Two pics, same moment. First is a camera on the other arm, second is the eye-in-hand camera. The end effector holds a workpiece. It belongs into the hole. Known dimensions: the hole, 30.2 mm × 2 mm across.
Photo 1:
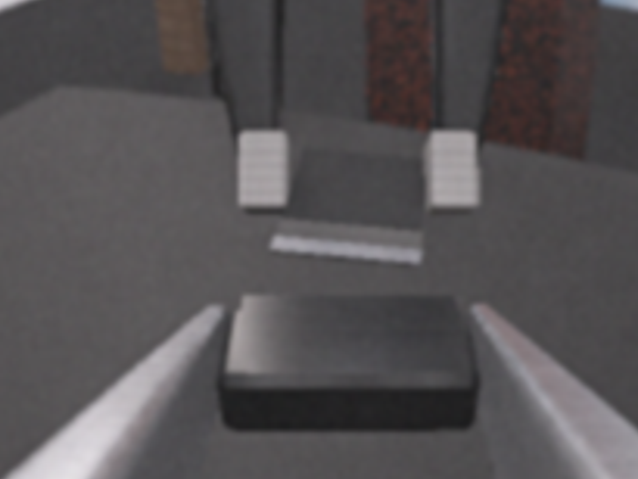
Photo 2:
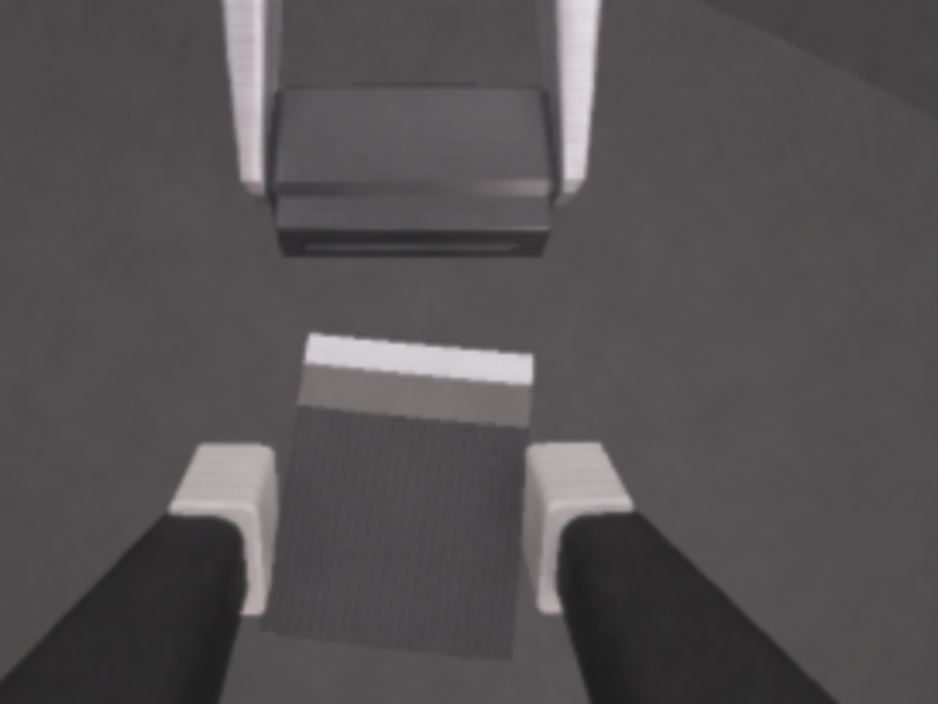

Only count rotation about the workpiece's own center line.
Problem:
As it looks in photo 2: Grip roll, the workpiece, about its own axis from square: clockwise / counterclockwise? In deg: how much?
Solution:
counterclockwise, 1 degree

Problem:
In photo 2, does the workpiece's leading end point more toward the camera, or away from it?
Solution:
away
